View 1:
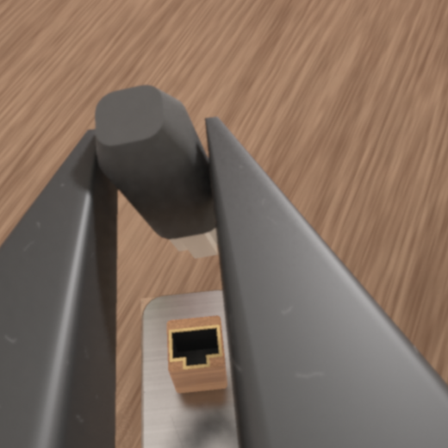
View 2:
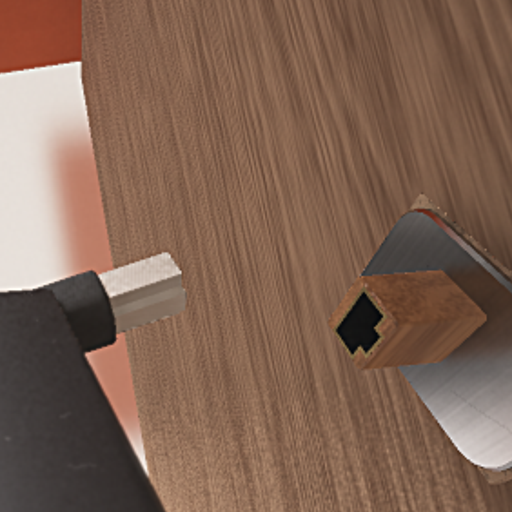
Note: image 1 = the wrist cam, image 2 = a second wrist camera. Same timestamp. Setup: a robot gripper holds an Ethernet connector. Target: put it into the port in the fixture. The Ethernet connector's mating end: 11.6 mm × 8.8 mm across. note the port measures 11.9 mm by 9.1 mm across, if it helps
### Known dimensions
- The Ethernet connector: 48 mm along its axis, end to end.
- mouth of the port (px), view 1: [195, 343]
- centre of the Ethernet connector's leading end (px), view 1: [203, 232]
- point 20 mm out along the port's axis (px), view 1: [187, 311]
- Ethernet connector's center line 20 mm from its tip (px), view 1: [180, 195]
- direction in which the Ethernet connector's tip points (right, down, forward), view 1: [0.20, 0.45, 0.87]
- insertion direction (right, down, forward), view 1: [0.05, 0.62, 0.78]
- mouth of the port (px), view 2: [357, 324]
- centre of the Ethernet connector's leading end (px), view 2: [174, 282]
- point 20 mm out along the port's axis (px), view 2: [262, 332]
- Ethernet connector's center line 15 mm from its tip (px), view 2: [105, 306]
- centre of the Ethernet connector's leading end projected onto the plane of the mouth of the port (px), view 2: [344, 269]
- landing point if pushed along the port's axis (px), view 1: [213, 302]

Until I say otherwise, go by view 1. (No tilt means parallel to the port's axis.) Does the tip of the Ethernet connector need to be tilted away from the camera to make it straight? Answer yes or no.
no

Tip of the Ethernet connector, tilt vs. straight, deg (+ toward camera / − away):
-9°

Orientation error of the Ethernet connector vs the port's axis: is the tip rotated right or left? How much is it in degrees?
10° right

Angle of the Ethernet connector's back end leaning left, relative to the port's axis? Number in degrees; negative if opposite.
10

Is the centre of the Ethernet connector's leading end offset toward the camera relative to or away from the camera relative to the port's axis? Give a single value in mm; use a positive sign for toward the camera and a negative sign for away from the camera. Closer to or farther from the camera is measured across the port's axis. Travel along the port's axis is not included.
-10

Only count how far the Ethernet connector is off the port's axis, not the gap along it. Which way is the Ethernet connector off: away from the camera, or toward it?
away

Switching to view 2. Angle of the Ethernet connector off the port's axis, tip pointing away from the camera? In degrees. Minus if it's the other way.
-1
